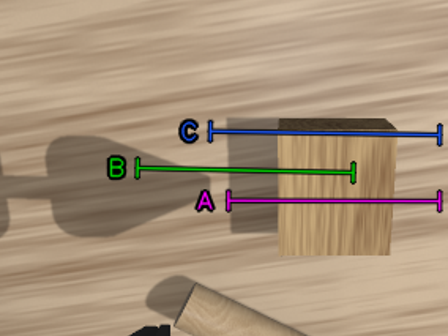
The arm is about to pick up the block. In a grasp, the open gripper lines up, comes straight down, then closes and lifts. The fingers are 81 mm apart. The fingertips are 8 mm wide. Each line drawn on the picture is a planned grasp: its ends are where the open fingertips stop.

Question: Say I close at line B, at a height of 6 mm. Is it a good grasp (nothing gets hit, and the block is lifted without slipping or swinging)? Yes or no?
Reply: No
